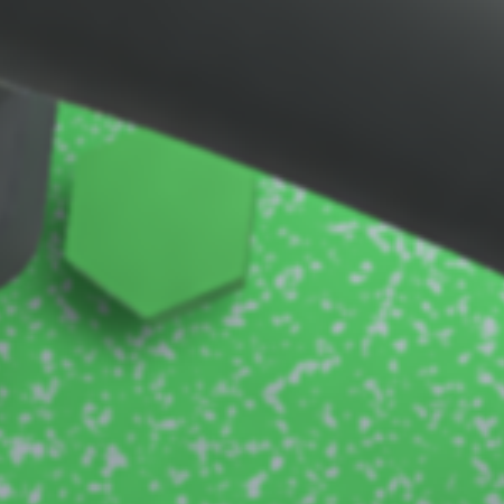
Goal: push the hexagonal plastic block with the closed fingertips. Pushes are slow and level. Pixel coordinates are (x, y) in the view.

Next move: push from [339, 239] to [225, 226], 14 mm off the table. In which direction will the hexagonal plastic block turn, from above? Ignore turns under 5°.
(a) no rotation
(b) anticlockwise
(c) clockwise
a
